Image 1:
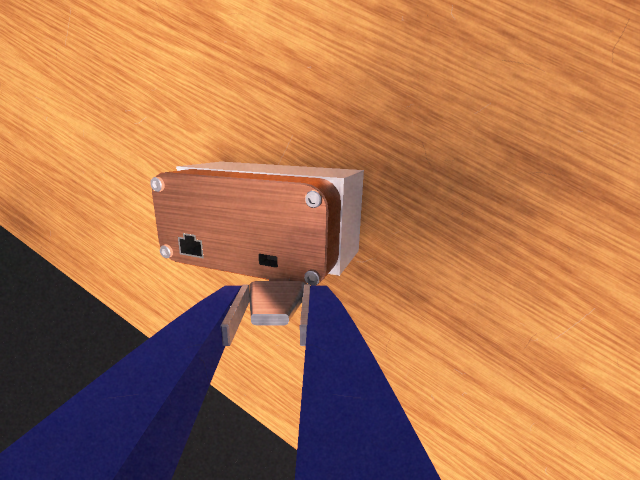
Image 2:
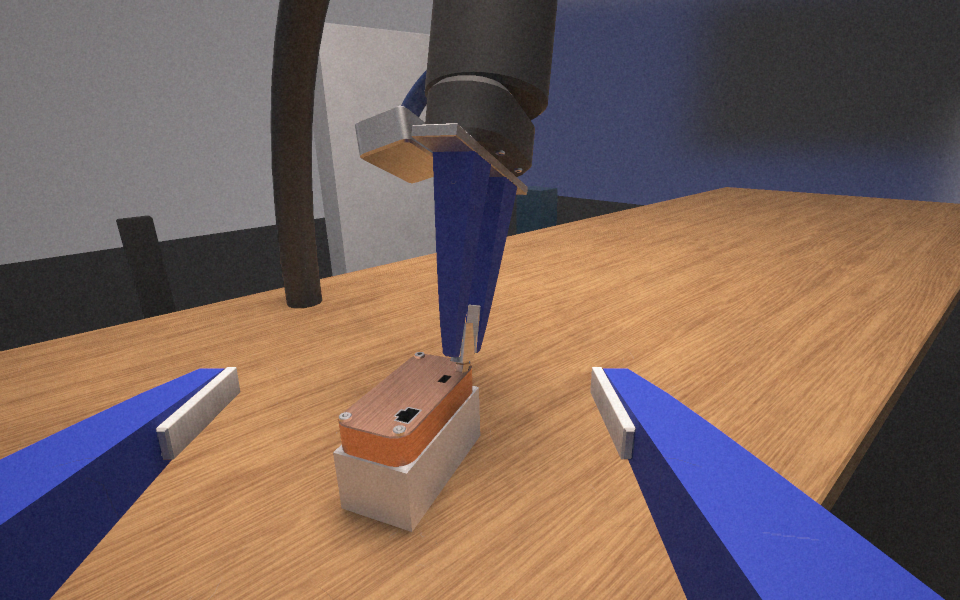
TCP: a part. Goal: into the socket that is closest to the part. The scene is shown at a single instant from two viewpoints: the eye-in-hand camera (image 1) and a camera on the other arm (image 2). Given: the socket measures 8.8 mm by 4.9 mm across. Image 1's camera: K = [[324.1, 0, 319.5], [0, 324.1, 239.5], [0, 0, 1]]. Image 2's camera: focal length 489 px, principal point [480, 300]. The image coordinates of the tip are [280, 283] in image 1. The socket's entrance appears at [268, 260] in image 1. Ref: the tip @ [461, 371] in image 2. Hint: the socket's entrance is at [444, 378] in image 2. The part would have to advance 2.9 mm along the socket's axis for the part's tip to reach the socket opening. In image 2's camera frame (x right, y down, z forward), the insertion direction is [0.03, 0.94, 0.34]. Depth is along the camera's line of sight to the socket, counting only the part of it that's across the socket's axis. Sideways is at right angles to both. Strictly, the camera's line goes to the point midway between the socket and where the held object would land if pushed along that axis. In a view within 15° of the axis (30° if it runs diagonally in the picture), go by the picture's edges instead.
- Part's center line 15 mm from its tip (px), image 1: [275, 300]
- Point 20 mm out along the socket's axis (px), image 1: [241, 279]
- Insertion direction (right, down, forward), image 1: [0.35, -0.28, 0.89]
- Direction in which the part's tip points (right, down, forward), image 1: [0.00, -0.29, 0.96]
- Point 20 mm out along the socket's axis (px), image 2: [442, 347]
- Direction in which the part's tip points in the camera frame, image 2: [-0.09, 1.00, 0.01]
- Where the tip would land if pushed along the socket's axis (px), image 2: [461, 375]
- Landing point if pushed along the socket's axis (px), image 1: [283, 280]
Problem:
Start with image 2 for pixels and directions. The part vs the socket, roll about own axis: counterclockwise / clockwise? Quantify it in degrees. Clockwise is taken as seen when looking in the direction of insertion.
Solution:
2° counterclockwise
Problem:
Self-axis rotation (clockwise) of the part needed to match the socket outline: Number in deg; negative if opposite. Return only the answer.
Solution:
2
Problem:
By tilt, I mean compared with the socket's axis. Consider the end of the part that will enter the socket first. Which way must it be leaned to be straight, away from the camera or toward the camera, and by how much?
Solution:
Away from the camera, 19°
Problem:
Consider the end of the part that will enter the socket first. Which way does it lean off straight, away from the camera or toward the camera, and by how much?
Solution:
Toward the camera, 19°
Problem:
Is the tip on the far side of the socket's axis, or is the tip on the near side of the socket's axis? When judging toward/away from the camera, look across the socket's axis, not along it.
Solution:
Far side
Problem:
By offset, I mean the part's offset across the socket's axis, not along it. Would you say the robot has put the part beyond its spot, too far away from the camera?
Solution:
Yes
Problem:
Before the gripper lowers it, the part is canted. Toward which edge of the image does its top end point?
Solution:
Right
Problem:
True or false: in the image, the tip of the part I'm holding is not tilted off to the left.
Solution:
False
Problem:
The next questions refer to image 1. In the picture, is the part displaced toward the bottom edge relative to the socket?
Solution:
Yes
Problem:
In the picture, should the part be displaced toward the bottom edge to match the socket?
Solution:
No
